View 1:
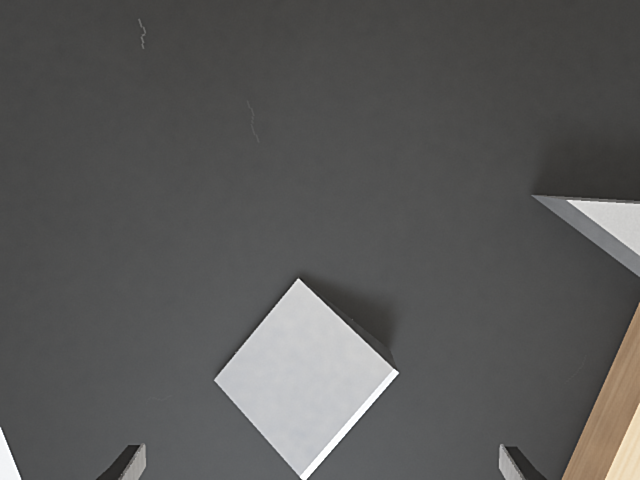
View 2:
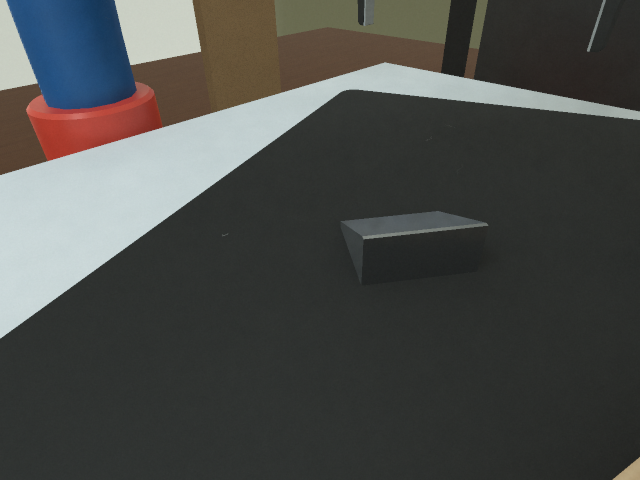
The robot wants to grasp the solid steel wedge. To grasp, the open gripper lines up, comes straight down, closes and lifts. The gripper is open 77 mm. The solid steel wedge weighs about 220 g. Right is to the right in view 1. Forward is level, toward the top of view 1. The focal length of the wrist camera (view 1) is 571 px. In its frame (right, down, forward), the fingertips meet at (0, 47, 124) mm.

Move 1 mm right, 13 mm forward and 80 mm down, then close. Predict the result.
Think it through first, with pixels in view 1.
Open fingertips: (215, 307) and (433, 307)
Their height above the table: 6 mm
Way in: clear.
The fingers overlap it by 6 mm from their tips.
They meet a corner or a slope.
That's too steep for friction to hold.
Answer: It slips out of the fingers as they lift.
